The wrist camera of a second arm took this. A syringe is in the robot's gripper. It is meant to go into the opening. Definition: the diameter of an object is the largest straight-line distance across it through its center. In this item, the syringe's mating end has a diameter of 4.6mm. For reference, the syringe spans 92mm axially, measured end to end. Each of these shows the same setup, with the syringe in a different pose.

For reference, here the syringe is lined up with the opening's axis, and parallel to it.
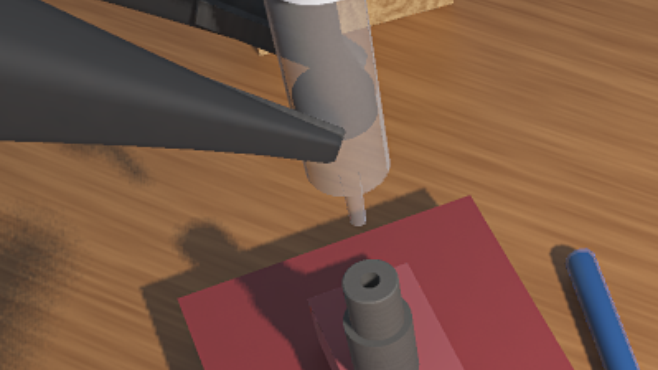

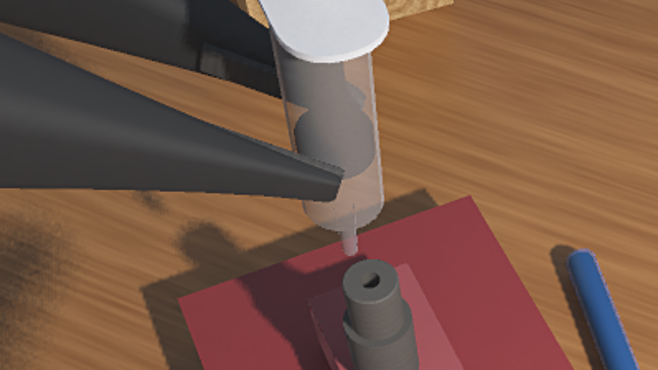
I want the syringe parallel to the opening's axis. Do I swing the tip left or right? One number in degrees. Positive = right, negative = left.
3

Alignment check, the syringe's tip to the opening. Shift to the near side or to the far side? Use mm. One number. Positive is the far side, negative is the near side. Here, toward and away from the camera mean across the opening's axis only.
-1

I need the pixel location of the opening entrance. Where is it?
x=370, y=280

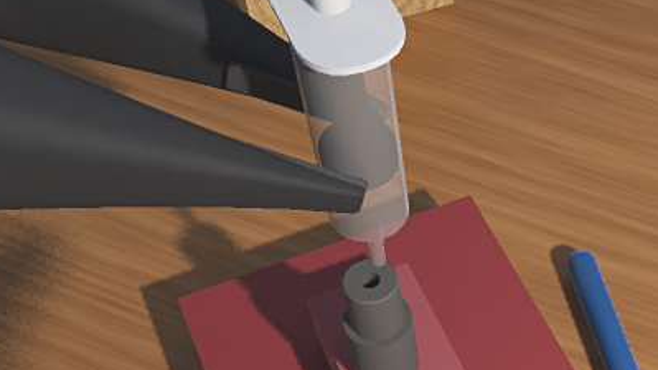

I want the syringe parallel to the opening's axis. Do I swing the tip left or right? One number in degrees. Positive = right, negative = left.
0

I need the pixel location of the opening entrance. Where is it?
x=370, y=280

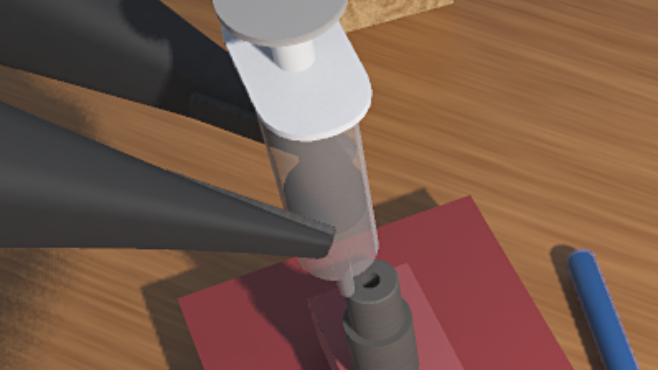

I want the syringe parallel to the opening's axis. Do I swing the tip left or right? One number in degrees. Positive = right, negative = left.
0

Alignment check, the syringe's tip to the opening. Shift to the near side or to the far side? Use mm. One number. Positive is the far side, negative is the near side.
8

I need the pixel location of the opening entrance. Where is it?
x=370, y=280

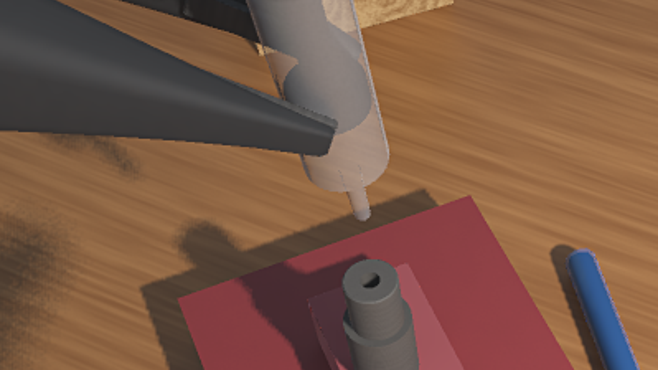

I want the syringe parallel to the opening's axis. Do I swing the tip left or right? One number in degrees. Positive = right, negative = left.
-4

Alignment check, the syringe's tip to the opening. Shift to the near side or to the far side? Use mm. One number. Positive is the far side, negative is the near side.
3

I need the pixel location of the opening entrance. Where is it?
x=370, y=280

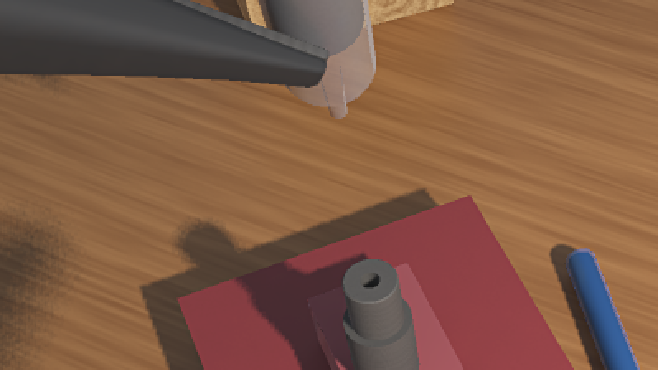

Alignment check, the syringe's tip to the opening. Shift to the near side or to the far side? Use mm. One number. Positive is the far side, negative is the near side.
-2

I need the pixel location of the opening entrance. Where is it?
x=370, y=280

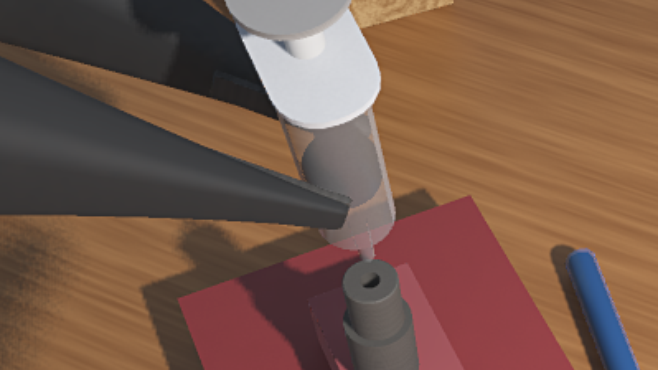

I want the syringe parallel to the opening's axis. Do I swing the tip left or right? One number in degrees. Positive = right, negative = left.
-3

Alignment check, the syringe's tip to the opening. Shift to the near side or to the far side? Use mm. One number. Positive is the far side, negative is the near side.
-4

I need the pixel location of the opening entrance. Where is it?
x=370, y=280

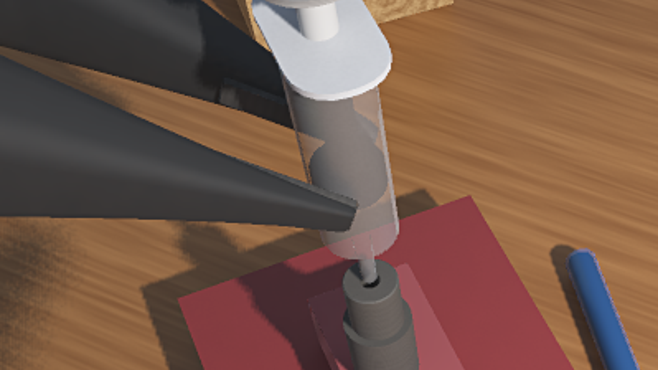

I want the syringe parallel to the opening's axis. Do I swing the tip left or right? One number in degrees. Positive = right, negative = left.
0

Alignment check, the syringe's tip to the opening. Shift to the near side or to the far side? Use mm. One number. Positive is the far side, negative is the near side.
0

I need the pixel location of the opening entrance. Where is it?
x=370, y=280
